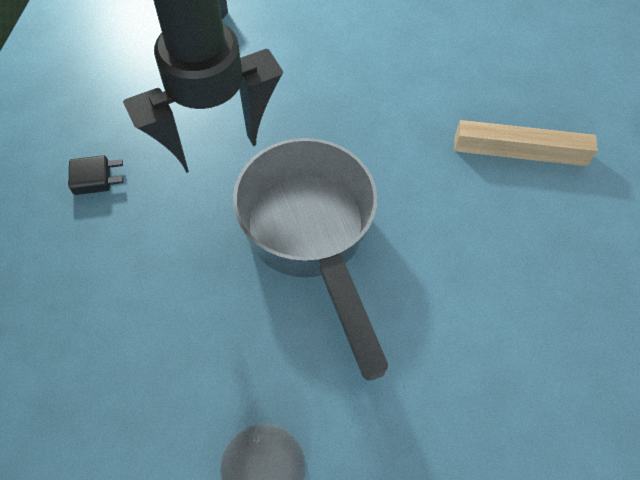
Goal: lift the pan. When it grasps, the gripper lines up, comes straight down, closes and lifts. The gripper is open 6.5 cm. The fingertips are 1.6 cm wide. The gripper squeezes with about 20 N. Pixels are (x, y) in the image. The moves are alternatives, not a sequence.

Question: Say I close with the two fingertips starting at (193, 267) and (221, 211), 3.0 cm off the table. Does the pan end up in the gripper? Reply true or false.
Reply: false

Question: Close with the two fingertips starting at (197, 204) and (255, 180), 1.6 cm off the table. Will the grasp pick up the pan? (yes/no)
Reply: no
